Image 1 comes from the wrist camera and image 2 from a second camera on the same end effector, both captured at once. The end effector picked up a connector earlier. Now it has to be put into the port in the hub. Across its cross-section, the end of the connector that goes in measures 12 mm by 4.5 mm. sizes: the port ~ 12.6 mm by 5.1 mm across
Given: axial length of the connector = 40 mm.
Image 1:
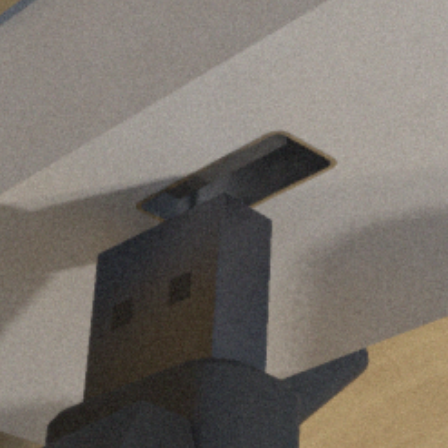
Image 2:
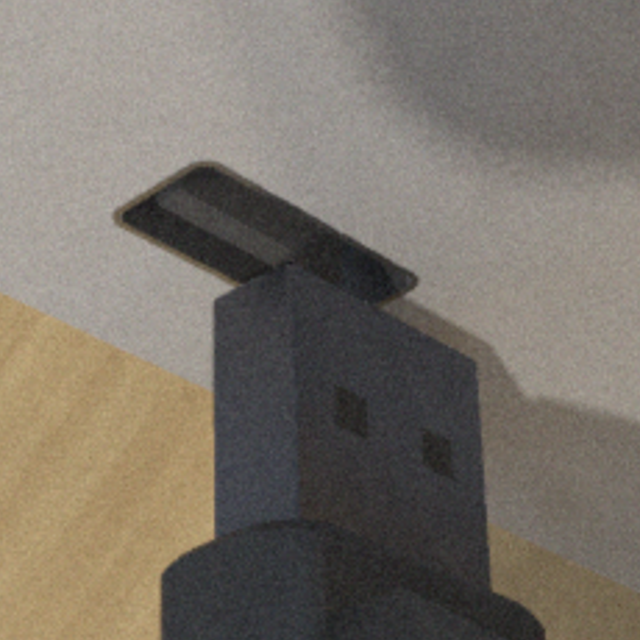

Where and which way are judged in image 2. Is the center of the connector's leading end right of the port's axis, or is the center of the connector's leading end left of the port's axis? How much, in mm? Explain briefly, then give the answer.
Leading end at (348, 328), port at (270, 250)
Gap along the axis ≈ 1.8 mm
Pushed straight in, it lands at (345, 291)
Its miss has a component of 71.9 px right
Scale that way ≈ 24.11 px/mm
Offset = 71.9 / 24.11 = 3.0 mm
So: right, 3.0 mm
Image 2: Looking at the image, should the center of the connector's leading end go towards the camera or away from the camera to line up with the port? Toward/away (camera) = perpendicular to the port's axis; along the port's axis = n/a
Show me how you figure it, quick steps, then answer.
Image 2: leading end at (348, 328), port at (270, 250)
Image 1: leading end at (182, 235), port at (233, 185)
Let g be the gap along the axis, d the offset away from image 2's camera, and s the offset to the right in image 2
s ≈ 3.0 mm
In image 2 it looks 3.4 mm out along the axis: 0.83 g + 0.55 d - 0.01 s = 3.4
In image 1 it looks -3.3 mm across the axis (right is positive): -1.0 d + 0.07 s = -3.3
Solving: g = 1.8 mm, d = 3.5 mm
So: towards
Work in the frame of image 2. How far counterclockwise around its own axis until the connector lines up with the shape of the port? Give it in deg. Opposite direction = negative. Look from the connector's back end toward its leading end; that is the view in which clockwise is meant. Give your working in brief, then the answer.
Across its leading end, its midline runs from (308, 346) to (388, 309)
Matched to the port, that would run from (308, 346) to (388, 309)
So it's rolled about 0°
So: 0
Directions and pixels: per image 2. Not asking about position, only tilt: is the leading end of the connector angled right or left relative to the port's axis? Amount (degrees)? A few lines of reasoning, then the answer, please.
Leading end at (348, 328)
10 mm back along its center line: (356, 547)
If it were straight, that would be at (364, 542)
The difference has a component of 8.1 px left
At about 25.1 px/mm, that's 8.1 / 25.1 = 0.3 mm
Its back end leans asin(0.3 / 10) = 2° that way, so its leading end points right
So: right, 2°
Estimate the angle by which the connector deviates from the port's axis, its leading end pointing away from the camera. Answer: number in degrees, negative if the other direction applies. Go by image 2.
-3
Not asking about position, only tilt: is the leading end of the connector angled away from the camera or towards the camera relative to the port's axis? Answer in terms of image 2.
towards
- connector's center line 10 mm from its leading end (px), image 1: (172, 377)
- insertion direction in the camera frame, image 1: [0.02, -0.91, 0.42]
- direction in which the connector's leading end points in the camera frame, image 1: [0.06, -0.89, 0.45]
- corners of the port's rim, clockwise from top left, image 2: (114, 216), (204, 161), (417, 281), (328, 328)
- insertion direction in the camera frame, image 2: [-0.07, -0.88, 0.47]
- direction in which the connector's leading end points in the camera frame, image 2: [-0.04, -0.90, 0.43]
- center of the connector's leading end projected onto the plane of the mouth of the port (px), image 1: (183, 210)
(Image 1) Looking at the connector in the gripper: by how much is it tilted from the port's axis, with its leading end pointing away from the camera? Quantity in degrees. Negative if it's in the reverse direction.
2
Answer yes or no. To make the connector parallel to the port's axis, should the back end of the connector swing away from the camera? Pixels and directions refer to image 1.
yes
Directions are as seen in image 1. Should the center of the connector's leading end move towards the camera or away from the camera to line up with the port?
towards
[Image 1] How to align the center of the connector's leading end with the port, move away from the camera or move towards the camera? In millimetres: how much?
towards, 3.3 mm
